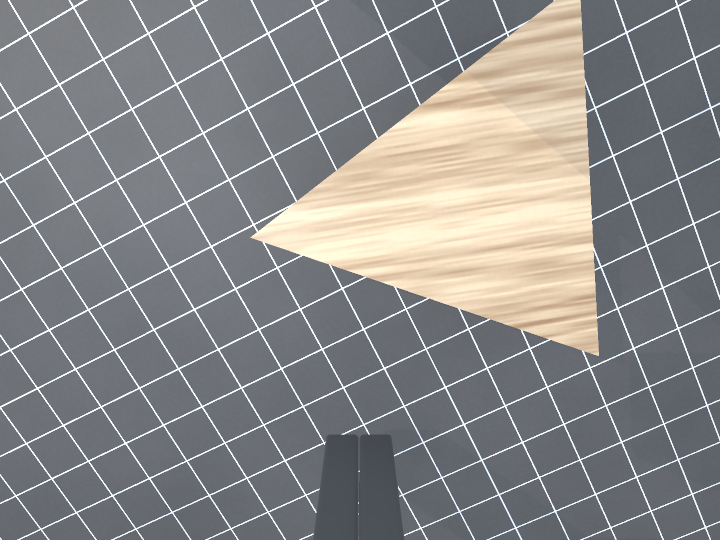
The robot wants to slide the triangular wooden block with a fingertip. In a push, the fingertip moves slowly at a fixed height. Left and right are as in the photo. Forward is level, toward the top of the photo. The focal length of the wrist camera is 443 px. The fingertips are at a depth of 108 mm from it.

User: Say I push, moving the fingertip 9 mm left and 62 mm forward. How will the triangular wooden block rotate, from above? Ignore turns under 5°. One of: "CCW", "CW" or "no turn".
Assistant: CW
